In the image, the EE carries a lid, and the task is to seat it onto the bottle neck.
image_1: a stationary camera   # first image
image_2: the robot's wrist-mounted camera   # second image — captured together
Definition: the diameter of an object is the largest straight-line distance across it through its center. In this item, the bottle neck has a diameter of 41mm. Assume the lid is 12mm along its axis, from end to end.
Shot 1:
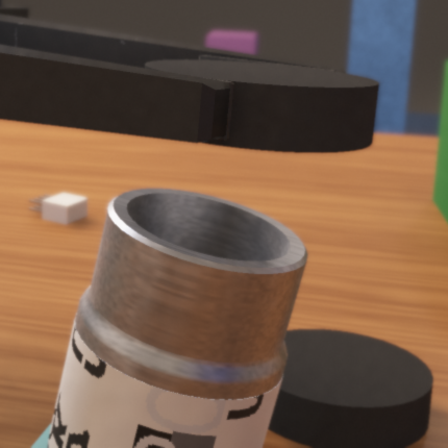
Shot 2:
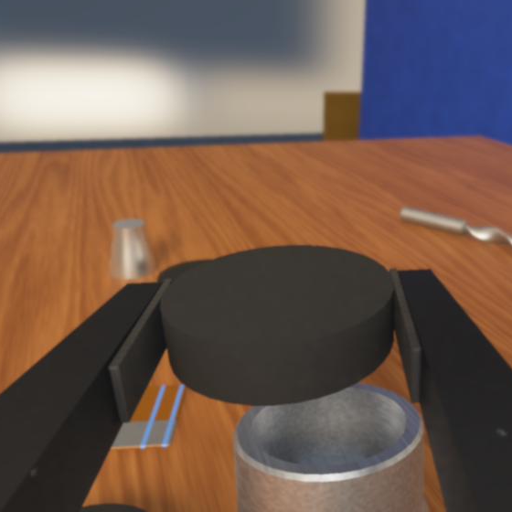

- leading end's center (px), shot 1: (253,131)
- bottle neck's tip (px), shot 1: (208,224)
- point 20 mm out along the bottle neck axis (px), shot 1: (231,131)
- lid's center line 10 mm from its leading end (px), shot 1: (258,83)
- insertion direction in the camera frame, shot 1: [-0.19, 0.94, 0.28]
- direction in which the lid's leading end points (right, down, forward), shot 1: [-0.06, 0.98, 0.17]
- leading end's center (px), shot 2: (284,337)
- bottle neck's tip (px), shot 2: (329,420)
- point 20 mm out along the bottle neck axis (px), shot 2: (326,333)
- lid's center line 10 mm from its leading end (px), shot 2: (281,295)
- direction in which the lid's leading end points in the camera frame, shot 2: [0.01, 0.94, 0.35]
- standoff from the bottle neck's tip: 19.2 mm
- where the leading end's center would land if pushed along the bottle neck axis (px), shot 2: (288,421)
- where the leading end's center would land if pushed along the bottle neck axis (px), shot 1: (231,218)
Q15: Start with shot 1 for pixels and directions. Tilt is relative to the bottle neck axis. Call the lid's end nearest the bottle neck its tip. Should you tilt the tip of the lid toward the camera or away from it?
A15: away
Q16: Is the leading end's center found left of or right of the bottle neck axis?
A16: right
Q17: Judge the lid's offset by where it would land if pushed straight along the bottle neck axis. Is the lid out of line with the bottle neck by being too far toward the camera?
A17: No
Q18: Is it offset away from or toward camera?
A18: Away
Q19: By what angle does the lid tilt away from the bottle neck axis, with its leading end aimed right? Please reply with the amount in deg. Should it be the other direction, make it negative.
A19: 9
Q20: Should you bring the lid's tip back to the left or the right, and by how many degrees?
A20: The left, 9°
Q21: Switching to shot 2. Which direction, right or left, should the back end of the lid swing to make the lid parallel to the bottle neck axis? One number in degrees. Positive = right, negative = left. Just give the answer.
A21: 1
